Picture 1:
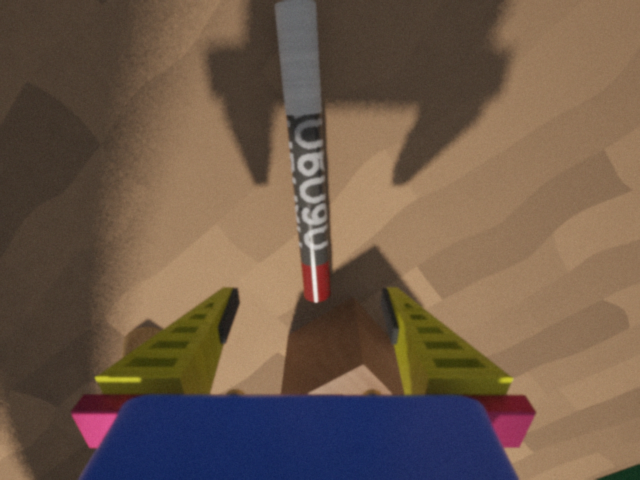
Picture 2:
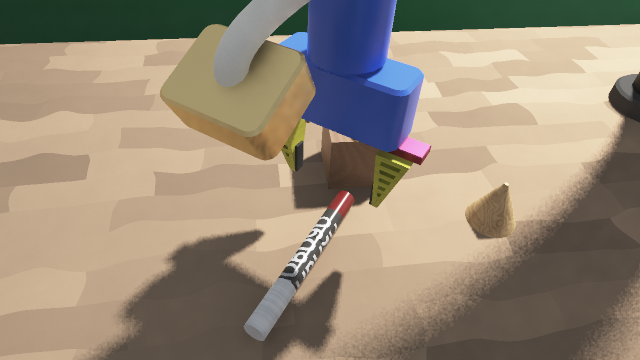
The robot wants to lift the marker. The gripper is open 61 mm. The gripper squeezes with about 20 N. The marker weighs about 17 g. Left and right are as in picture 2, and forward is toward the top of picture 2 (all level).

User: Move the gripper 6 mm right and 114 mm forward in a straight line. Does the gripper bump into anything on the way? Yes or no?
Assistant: Yes
